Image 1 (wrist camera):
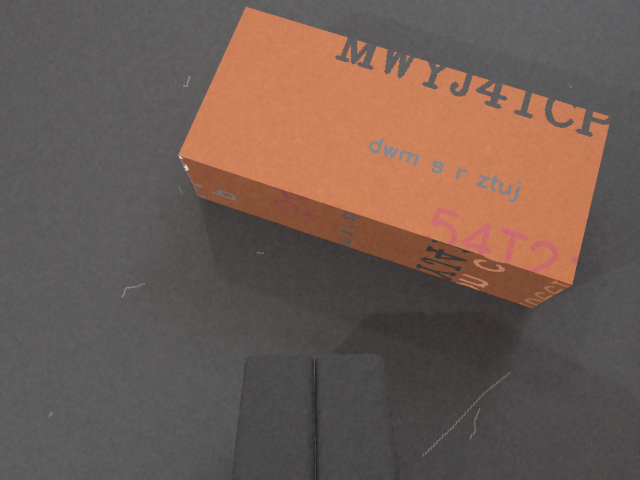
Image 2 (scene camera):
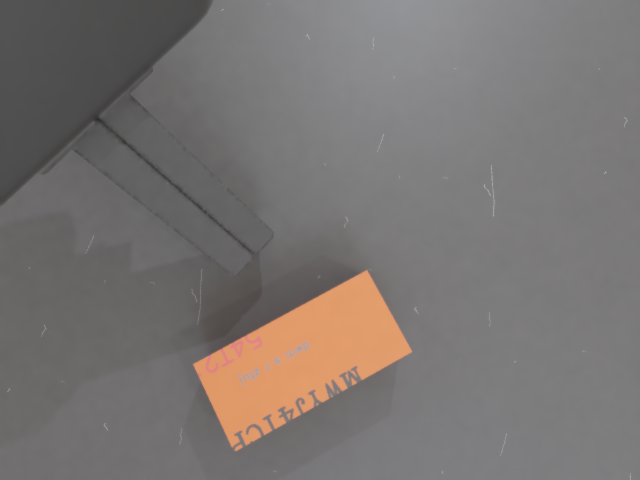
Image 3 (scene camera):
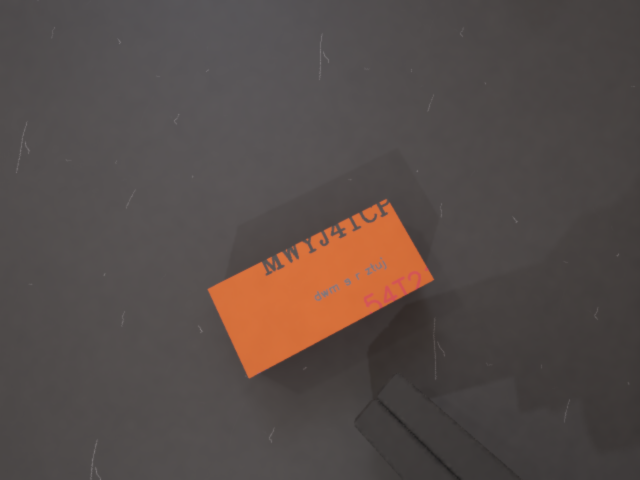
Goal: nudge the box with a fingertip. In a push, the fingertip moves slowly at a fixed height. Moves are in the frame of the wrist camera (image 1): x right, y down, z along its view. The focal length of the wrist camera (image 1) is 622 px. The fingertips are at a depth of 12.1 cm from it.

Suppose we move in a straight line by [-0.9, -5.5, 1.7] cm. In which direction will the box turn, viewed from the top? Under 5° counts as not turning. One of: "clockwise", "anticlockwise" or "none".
clockwise

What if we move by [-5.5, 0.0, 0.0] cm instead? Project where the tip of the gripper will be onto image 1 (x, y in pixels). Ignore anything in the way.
[32, 383]

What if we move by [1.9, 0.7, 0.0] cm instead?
[413, 421]

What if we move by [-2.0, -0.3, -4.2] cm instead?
[157, 439]

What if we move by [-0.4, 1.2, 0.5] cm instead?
[297, 435]

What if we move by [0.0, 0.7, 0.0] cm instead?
[314, 421]

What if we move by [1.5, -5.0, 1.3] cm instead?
[382, 135]
